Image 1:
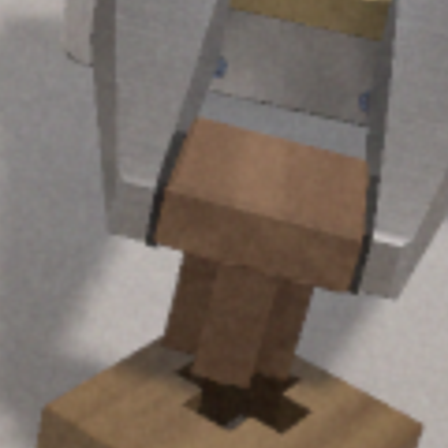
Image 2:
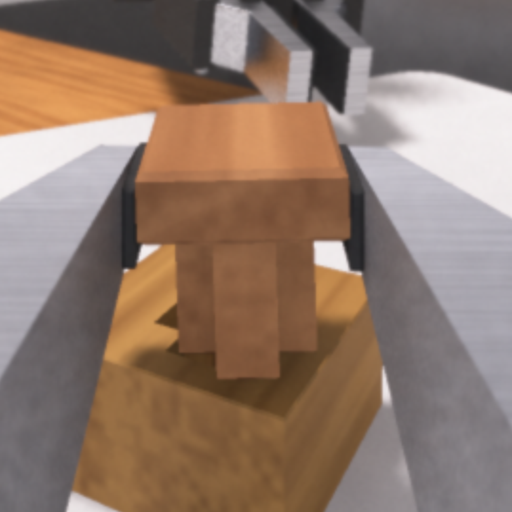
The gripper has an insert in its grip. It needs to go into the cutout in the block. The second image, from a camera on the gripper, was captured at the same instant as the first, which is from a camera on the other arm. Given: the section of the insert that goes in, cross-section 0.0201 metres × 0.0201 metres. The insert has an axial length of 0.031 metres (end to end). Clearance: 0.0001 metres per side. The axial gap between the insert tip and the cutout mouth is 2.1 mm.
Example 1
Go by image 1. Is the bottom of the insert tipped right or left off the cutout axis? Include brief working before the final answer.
Bottom at (226,351)
30 mm back along its center line: (272,178)
If it were straight, that would be at (265,181)
The difference has a component of 6.6 px right
At about 6.84 px/mm, that's 6.6 / 6.84 = 1.0 mm
Its top leans asin(1.0 / 30) = 2° that way, so its bottom points left
Answer: Left
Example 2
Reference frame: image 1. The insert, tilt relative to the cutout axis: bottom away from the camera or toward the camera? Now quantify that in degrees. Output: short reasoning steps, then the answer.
If it were straight, the insert would be seen about 57° from end-on
It's seen about 60° from end-on
Its top leans 60 - 57 = 3° away from the camera, so its bottom points toward the camera
Answer: 3 deg toward
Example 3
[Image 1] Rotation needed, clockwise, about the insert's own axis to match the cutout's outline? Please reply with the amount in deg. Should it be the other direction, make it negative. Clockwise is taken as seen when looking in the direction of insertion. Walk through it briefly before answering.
Across its bottom, its midline runs from (167,335) to (285,367)
Matched to the cutout, that would run from (178,324) to (276,379)
So it's rolled about 27° counterclockwise
Answer: 27
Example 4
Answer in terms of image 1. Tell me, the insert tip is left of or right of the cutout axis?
Left
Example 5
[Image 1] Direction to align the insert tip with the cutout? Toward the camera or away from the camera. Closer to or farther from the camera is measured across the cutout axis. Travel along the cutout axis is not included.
Toward
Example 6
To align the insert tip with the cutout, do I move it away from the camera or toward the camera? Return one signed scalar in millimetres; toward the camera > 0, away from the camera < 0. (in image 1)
6.7
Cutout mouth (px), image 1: (243,392)
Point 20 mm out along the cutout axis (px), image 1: (270,280)
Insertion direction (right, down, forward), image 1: [-0.08, 0.85, 0.53]
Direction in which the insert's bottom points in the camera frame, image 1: [-0.13, 0.86, 0.49]
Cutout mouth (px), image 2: (222,325)
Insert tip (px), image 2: (247,336)
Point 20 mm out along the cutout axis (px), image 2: (223,199)
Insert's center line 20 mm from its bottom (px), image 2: (243,207)
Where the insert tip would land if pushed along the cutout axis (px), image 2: (247,350)
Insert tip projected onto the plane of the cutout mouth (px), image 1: (224,362)
